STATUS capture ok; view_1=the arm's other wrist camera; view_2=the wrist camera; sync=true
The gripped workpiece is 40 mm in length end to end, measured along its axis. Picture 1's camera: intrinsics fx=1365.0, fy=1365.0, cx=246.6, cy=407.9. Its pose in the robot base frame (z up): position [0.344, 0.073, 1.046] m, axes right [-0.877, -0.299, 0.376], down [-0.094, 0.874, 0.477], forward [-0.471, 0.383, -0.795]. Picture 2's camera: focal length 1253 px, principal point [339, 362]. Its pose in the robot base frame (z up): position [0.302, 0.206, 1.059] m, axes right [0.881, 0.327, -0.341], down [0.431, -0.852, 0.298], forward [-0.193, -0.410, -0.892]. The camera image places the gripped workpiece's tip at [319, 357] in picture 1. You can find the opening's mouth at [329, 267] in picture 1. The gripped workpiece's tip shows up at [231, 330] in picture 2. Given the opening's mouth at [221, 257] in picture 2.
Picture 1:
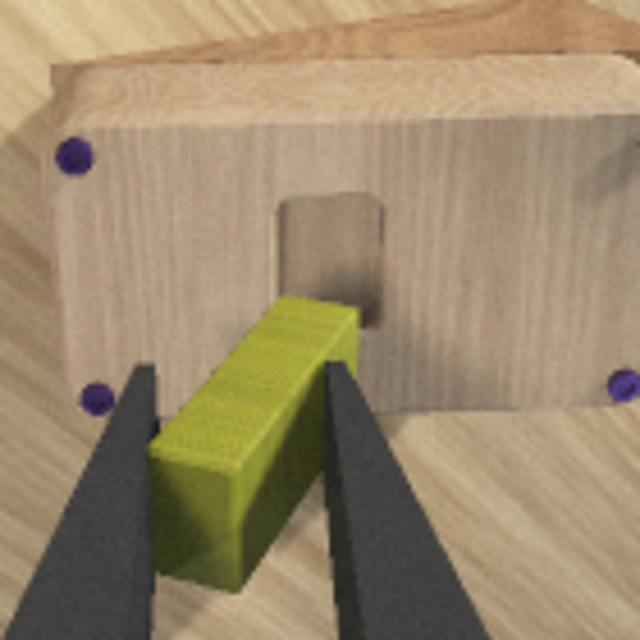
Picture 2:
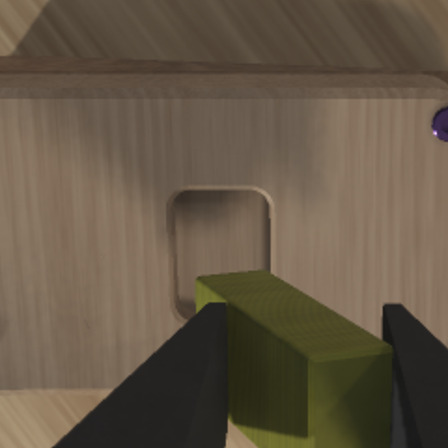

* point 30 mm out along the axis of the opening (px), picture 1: [343, 365]
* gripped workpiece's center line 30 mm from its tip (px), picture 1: [226, 478]
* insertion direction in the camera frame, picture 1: [-0.01, -0.52, 0.85]
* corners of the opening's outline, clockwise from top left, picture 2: [169, 190], [269, 190], [271, 322], [175, 323]
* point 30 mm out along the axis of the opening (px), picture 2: [208, 308]
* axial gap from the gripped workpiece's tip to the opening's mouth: 32.3 mm
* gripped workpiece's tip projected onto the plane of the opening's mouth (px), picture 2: [242, 273]
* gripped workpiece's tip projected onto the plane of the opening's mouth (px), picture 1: [307, 251]
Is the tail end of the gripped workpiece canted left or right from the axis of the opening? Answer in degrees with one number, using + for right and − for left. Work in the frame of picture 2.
24
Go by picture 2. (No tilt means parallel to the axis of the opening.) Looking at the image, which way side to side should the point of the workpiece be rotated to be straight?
Right
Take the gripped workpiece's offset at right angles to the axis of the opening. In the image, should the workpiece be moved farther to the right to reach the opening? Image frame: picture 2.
No
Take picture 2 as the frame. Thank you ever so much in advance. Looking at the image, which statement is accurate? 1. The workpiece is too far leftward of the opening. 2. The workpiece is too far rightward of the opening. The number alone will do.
2
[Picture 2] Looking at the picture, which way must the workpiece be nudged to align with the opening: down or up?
Up
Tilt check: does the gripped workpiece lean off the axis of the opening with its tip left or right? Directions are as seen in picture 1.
right
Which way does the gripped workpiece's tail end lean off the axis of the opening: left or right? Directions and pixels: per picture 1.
left
